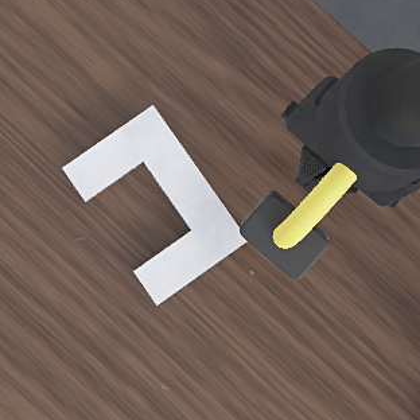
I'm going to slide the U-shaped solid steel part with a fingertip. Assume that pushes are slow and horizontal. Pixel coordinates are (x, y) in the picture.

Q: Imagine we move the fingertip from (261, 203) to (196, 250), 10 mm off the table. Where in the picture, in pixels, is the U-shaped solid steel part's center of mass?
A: (162, 198)

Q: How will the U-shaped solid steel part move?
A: It slides, and turns clockwise by about 25° (seen from above).
